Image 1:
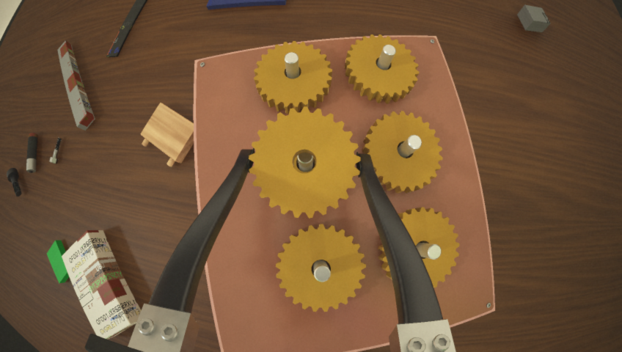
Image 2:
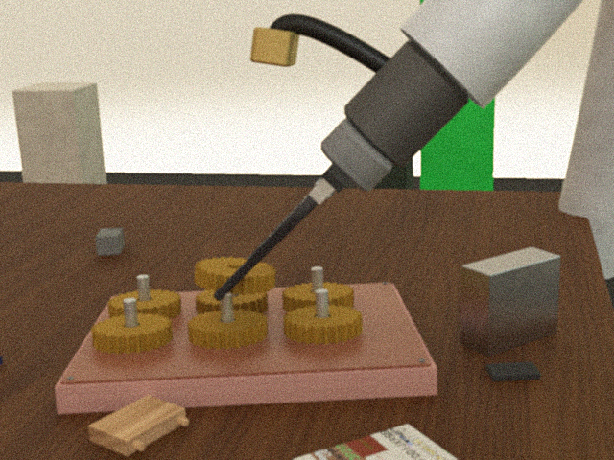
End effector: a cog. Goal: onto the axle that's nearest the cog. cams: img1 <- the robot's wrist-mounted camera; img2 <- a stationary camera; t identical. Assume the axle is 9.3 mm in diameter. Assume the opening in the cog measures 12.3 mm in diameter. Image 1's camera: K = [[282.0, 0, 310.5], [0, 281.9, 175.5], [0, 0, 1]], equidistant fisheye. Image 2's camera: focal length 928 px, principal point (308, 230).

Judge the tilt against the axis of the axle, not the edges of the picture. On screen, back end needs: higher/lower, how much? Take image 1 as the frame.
Higher, 7.1°
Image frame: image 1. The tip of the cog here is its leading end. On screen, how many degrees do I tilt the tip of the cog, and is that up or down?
7.1°, down
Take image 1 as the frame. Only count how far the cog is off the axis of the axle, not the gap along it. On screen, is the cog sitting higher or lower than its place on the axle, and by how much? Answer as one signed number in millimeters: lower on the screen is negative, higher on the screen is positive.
-6.8 mm
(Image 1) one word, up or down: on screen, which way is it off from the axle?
down
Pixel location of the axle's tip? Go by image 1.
(305, 155)
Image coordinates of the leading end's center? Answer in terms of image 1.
(304, 163)
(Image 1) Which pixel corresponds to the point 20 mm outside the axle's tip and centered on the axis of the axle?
(304, 145)
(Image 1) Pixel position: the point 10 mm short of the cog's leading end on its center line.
(304, 161)
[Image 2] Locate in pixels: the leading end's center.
(234, 283)
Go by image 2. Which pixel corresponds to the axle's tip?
(226, 295)
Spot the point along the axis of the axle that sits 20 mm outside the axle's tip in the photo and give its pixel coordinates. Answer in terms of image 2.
(224, 268)
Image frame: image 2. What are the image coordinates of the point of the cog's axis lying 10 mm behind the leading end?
(235, 270)
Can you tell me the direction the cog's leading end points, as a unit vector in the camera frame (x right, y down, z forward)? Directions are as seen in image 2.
[-0.09, 0.97, 0.21]
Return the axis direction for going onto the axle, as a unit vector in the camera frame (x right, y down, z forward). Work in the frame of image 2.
[0.04, 0.98, 0.20]
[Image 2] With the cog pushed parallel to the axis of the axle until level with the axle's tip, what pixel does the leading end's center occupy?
(235, 295)
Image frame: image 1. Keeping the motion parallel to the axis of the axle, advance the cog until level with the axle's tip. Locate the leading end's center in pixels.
(305, 167)
